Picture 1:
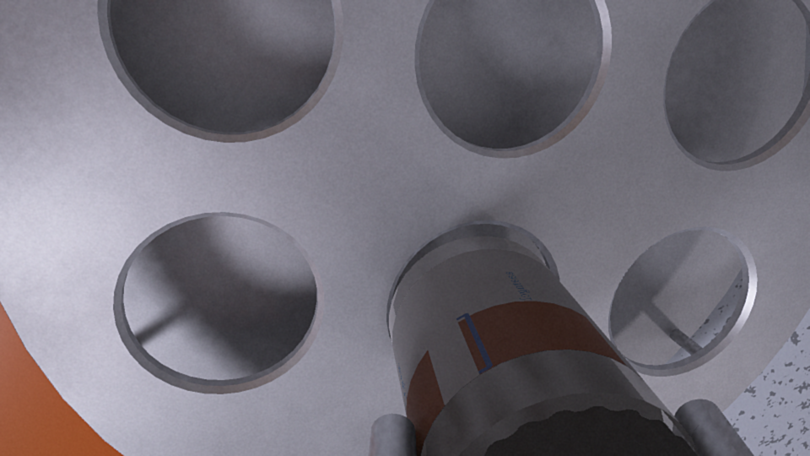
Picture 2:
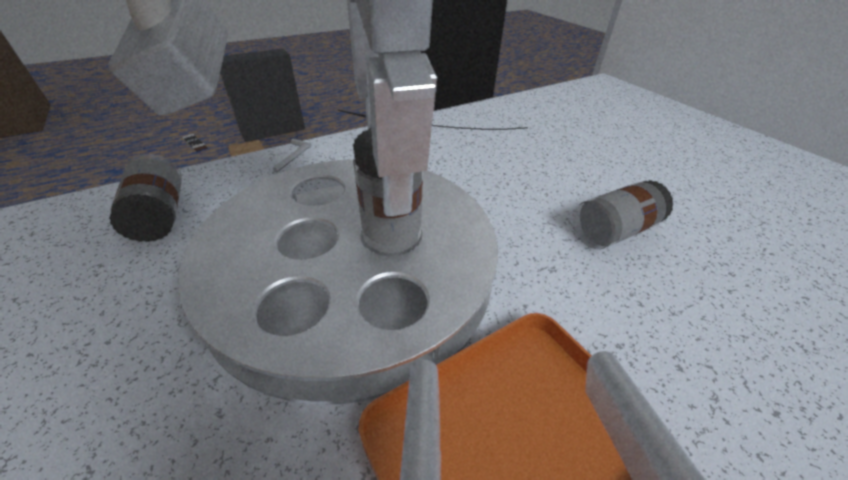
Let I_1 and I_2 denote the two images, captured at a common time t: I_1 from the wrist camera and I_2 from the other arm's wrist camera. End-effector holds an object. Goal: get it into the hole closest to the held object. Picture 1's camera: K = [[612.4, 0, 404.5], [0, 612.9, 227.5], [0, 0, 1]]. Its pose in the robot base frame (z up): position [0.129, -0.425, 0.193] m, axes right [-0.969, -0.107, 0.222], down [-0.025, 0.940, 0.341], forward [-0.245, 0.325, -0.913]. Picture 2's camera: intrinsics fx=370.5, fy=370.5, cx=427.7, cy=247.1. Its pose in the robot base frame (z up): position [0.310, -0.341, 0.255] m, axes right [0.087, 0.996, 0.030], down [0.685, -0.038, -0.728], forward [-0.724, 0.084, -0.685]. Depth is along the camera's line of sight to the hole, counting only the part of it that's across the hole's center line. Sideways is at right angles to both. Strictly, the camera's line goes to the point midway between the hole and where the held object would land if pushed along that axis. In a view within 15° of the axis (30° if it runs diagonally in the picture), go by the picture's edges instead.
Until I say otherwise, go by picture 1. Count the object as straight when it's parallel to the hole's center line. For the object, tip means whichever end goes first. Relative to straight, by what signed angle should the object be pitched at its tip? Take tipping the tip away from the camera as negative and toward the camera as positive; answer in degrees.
+3°
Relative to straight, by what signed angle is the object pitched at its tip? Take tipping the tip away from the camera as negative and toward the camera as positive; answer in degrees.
-3°
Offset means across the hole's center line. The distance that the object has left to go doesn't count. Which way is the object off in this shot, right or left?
It's off to the left.
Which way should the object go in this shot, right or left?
It should go right.
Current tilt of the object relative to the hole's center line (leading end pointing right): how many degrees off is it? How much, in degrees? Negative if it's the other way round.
5
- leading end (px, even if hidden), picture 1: (473, 313)
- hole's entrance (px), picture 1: (475, 306)
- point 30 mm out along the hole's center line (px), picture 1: (514, 360)
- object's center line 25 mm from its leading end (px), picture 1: (495, 360)
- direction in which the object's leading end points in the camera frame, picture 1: [-0.12, -0.34, 0.93]
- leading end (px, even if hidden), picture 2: (391, 232)
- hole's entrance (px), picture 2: (391, 234)
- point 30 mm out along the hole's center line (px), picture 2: (390, 207)
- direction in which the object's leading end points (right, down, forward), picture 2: [-0.04, 0.66, 0.75]
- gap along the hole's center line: 3.9 mm
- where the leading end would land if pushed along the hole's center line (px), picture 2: (392, 235)
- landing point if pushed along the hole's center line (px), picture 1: (469, 307)
